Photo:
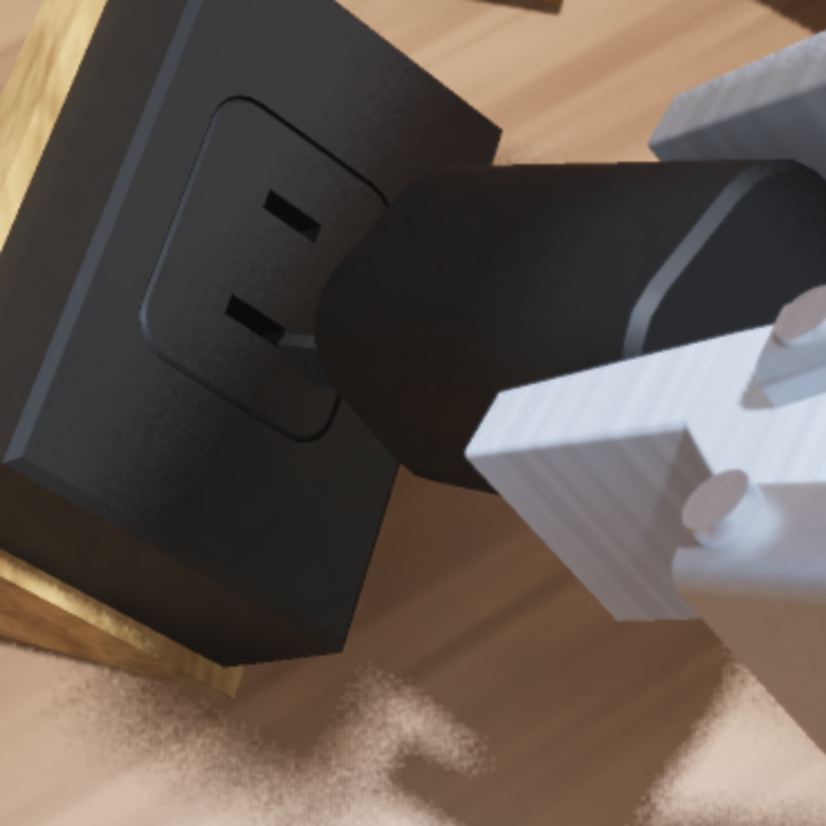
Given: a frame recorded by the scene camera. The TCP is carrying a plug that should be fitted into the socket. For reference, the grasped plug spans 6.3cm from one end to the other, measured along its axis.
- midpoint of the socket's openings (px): [274, 268]
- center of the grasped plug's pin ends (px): [338, 314]
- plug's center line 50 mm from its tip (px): [665, 344]
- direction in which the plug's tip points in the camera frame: [-0.55, -0.08, 0.83]
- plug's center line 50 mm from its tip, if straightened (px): [715, 191]
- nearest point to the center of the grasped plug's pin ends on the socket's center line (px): [314, 253]
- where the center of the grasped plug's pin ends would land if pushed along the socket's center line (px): [297, 327]

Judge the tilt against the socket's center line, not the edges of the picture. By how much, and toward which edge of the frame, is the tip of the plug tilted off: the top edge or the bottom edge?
12° toward the top edge

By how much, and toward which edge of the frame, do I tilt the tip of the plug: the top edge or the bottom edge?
12° toward the bottom edge

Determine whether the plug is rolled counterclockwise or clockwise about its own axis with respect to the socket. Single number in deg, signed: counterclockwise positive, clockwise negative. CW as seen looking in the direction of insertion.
-15

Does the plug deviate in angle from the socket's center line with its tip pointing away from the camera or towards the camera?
away

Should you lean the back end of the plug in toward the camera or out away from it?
away
